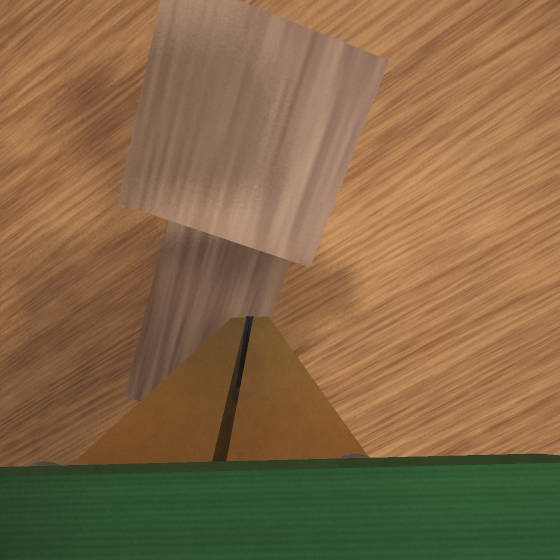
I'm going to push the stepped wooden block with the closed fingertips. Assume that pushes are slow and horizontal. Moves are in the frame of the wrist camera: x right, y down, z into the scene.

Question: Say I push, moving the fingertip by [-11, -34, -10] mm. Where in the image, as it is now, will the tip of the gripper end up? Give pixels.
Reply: [205, 197]

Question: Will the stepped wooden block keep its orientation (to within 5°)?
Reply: Yes
